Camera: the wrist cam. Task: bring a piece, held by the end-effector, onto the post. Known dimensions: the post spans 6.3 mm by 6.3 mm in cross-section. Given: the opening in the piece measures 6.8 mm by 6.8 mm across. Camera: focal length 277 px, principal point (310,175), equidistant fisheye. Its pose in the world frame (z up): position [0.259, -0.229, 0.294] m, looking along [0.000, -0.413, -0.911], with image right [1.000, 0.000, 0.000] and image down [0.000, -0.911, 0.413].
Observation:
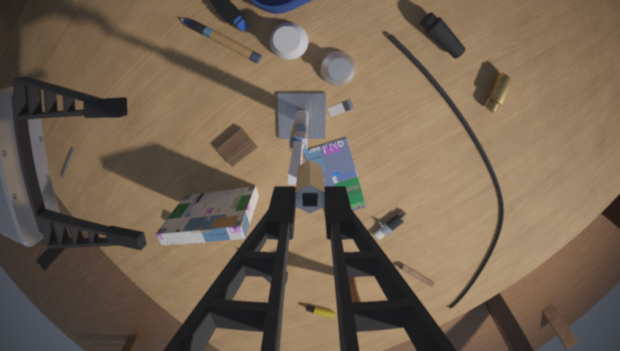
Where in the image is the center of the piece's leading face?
(310,172)
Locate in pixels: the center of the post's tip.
(293,179)
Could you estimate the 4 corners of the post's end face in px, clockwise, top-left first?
(287,174), (299,174), (300,184), (288,184)
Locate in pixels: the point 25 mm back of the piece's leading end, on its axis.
(310,194)
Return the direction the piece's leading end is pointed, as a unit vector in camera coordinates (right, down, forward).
[0.00, -0.41, 0.91]
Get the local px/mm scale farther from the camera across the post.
1.7
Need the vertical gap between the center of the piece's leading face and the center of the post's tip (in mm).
0.1 mm
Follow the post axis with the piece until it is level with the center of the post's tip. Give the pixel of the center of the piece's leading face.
(310,172)
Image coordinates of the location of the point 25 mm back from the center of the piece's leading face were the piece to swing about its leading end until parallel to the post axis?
(310,194)
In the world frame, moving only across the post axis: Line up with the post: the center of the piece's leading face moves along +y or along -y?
-y
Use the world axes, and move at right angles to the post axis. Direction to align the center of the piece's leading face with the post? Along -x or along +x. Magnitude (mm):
-x, 8.6 mm
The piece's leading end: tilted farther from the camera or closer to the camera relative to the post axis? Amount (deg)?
0 degrees
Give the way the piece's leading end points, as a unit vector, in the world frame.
[0.00, 0.00, -1.00]
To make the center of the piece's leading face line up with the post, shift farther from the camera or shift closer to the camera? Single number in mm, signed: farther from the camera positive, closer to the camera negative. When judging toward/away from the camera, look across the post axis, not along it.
4.9
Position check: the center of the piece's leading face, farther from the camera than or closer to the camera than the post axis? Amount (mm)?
closer, 4.9 mm
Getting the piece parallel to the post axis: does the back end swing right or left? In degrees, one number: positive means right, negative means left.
0
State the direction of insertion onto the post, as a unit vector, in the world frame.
[0.00, 0.00, -1.00]
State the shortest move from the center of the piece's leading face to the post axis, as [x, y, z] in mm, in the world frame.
[-8.6, -4.3, 0.0]
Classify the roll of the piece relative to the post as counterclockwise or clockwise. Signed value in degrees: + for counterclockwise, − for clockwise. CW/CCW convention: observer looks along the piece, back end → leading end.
0
